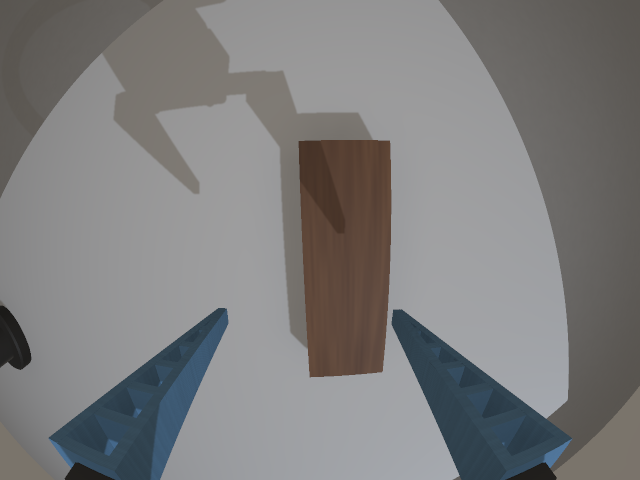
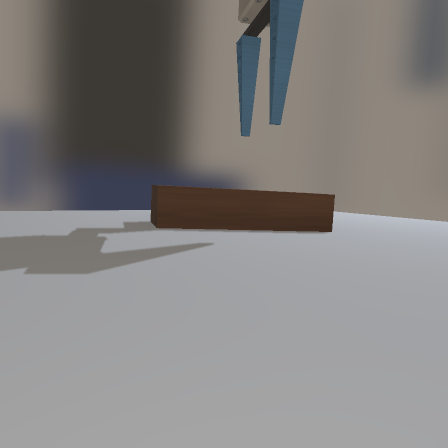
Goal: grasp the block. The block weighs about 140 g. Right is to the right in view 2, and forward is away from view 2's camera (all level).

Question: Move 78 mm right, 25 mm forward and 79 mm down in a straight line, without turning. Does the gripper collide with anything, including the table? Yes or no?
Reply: Yes
